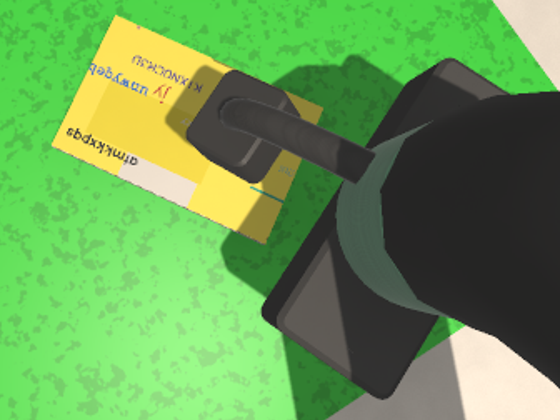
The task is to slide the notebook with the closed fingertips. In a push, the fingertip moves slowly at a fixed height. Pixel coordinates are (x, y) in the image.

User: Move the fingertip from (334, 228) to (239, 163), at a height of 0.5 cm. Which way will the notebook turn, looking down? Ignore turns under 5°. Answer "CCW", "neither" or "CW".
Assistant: neither
